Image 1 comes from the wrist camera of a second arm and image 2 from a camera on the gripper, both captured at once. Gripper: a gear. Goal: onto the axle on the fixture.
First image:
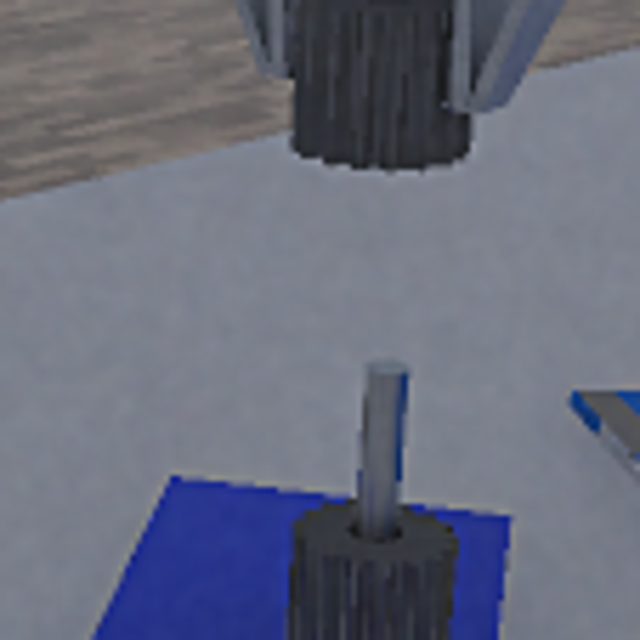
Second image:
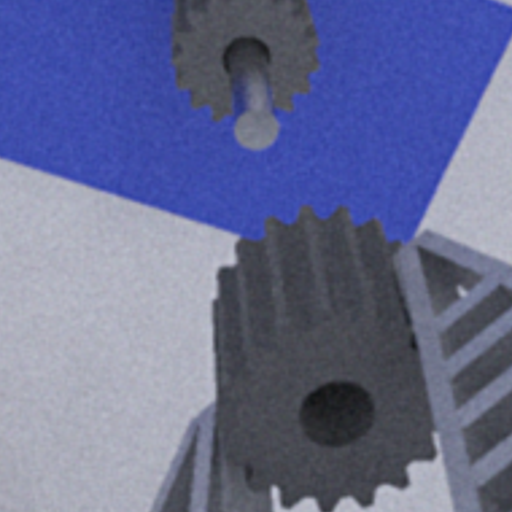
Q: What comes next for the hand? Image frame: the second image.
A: Move the gear 3 mm left and 5 mm to the near side. Then push it straight on.
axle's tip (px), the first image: (388, 366)
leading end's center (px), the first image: (378, 149)
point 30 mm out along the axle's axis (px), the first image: (406, 135)
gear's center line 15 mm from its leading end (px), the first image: (388, 24)
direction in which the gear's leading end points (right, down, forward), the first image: [0.01, 0.94, 0.35]
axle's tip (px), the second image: (256, 129)
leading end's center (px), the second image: (315, 296)
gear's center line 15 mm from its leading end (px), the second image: (333, 391)
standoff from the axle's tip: 30 mm
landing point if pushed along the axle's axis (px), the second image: (289, 162)
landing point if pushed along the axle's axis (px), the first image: (361, 379)

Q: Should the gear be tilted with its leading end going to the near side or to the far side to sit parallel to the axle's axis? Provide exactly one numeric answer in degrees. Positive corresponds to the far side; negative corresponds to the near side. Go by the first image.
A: 0

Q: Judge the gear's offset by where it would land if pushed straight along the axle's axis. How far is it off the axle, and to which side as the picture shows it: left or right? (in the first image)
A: 3 mm to the left

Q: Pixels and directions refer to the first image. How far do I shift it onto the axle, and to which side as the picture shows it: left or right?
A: 3 mm to the right
